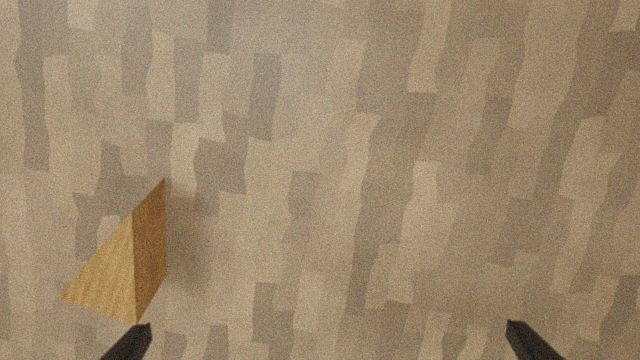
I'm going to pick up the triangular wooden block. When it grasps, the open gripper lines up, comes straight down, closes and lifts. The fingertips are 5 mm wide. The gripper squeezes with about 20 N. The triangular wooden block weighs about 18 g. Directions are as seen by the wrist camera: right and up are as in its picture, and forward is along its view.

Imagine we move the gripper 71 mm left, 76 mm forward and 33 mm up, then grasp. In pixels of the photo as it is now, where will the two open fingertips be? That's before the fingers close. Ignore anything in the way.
(43, 195) and (264, 193)

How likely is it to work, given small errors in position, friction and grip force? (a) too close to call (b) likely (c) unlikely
a
